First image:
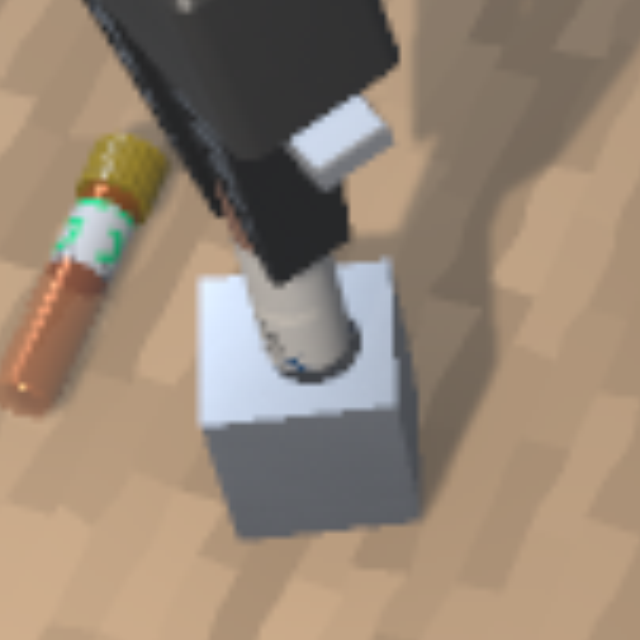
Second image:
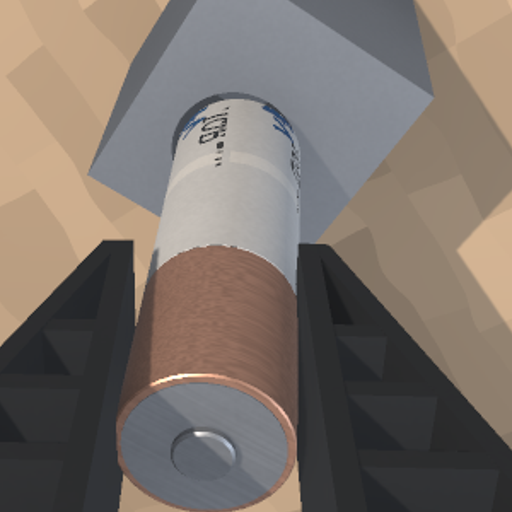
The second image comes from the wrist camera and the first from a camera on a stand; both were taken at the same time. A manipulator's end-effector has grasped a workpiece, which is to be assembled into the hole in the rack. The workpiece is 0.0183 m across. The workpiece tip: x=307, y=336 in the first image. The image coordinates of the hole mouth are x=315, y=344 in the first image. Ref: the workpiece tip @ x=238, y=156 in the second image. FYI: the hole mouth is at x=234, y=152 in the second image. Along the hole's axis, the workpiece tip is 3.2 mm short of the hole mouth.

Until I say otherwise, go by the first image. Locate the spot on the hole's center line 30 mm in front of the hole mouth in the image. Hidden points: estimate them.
x=293, y=261
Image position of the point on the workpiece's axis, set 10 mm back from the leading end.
x=299, y=308
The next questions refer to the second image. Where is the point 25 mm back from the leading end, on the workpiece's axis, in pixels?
x=228, y=242
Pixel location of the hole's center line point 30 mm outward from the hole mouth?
x=218, y=255
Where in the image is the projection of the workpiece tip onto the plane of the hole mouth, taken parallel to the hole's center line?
x=239, y=146
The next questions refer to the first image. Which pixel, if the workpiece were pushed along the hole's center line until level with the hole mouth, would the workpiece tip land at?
x=309, y=344
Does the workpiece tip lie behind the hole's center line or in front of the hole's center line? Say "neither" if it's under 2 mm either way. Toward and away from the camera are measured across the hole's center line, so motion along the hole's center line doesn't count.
neither
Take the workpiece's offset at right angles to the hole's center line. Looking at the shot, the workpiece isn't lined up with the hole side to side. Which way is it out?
Left
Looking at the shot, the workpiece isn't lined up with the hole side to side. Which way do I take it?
Right
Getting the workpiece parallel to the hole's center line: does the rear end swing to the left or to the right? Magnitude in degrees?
0°
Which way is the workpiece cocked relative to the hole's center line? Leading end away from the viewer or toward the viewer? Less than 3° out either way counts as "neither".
neither
